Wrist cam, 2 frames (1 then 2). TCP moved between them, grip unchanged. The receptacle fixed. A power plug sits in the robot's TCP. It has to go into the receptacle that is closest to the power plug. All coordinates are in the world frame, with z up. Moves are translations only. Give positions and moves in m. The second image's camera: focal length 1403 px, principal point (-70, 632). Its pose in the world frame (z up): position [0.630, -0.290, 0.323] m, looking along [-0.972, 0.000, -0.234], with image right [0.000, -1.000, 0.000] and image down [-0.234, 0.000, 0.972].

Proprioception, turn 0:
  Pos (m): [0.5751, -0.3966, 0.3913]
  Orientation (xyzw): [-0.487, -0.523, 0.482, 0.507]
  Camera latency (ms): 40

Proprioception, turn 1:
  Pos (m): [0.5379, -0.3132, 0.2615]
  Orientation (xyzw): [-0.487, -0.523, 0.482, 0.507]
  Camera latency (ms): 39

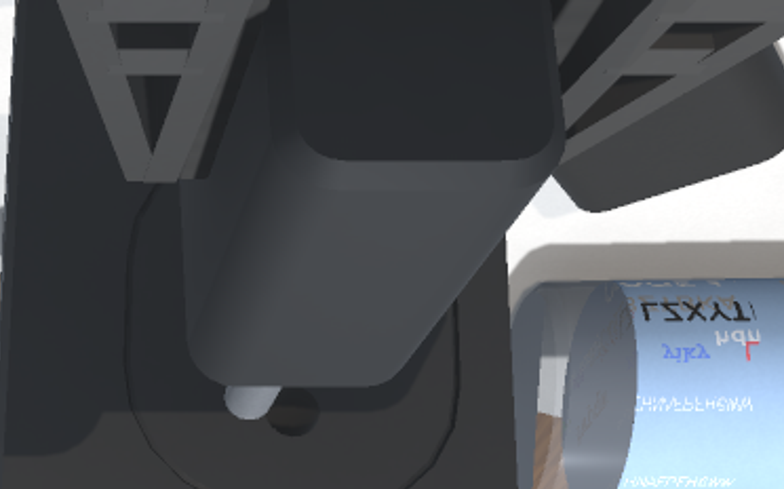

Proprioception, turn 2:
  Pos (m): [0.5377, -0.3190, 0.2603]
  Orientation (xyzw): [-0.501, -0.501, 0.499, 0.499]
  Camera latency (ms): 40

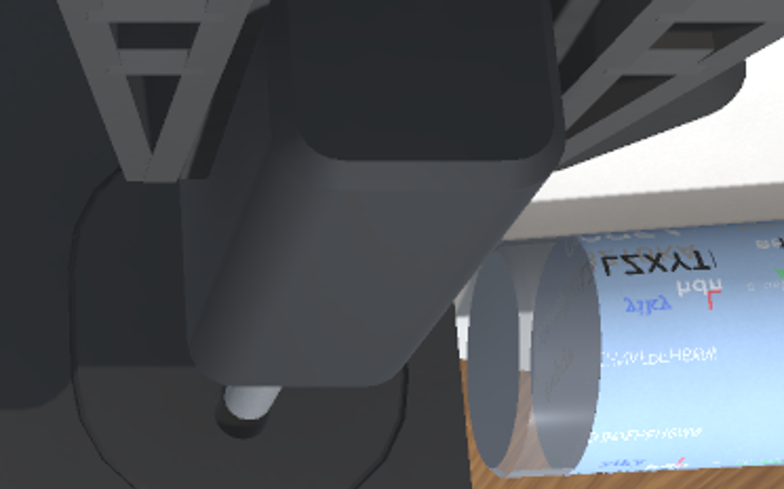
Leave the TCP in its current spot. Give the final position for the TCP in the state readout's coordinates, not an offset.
[0.5377, -0.3190, 0.2603]

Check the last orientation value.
[-0.501, -0.501, 0.499, 0.499]

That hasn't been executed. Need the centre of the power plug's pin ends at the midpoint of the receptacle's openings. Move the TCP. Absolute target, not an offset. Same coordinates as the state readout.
[0.5346, -0.3192, 0.2603]
